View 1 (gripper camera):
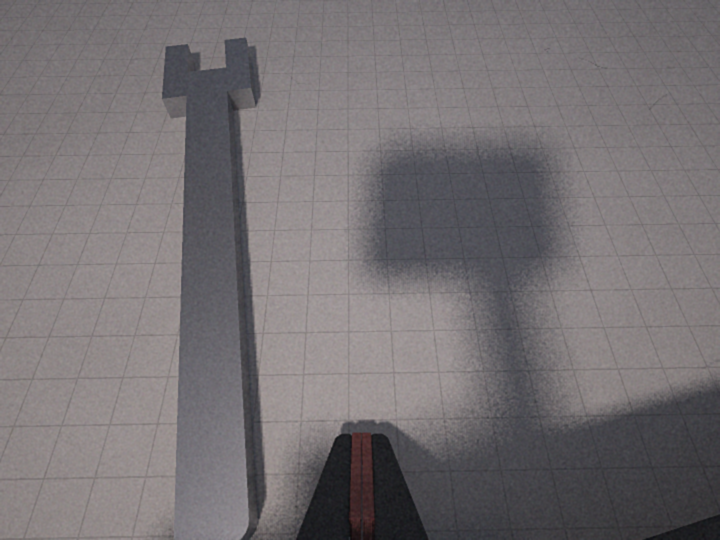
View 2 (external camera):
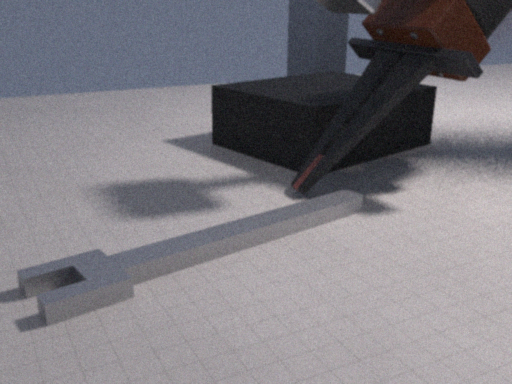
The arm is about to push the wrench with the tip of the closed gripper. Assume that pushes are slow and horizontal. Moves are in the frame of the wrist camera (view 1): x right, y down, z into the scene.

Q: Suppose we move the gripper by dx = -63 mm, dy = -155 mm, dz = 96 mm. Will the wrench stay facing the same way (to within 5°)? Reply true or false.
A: false

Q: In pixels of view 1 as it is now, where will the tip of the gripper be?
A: [230, 42]

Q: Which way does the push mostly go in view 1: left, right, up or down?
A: up

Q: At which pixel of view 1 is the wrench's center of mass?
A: [212, 194]

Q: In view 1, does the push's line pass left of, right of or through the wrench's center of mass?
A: Right of it
